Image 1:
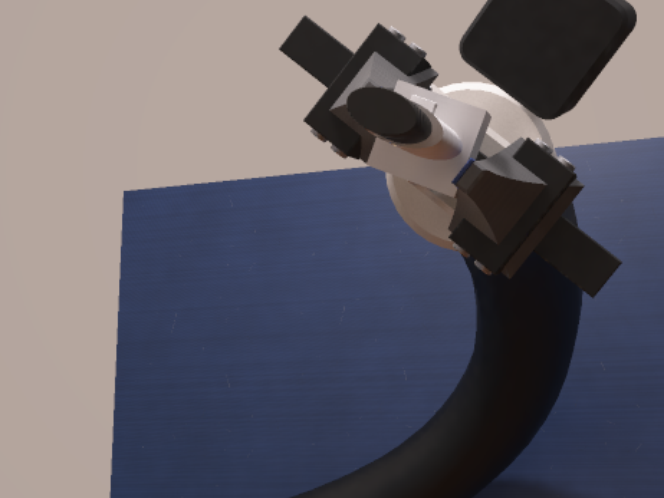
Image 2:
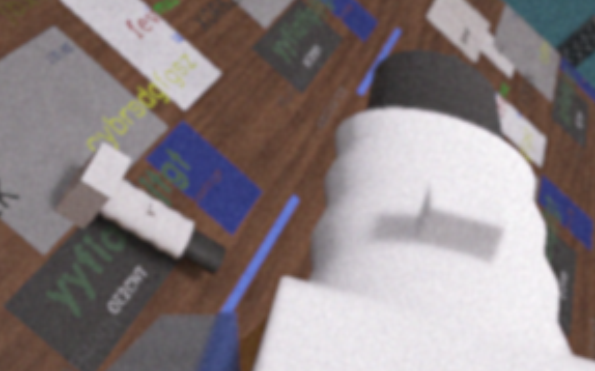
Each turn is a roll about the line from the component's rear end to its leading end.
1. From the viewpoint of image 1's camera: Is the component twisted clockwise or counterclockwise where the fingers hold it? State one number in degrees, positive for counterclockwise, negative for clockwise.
18
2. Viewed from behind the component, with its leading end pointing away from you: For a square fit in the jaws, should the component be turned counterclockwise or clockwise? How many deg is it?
18 deg counterclockwise
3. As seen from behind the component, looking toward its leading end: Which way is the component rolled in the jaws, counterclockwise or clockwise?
Clockwise
